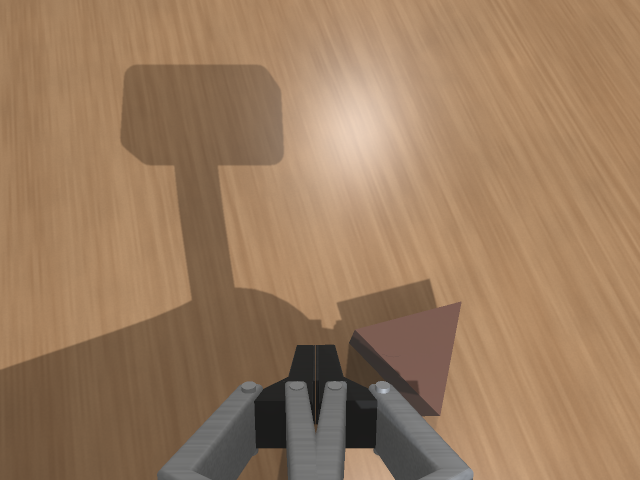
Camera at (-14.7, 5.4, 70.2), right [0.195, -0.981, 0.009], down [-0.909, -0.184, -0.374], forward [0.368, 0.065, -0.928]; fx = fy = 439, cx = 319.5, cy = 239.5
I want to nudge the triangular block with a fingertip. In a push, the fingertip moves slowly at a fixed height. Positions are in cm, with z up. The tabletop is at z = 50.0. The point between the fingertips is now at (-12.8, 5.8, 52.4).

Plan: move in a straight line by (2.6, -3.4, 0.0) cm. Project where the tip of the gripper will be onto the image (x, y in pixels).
(410, 317)

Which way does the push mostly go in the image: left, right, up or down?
right

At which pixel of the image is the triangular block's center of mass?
(410, 352)

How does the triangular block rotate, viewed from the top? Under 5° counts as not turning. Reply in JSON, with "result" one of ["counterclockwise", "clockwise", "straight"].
{"result": "clockwise"}

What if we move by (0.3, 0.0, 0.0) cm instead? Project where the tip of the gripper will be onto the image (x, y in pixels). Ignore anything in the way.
(317, 357)

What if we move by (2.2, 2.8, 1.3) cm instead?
(255, 287)

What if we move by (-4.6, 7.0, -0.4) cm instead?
(107, 453)
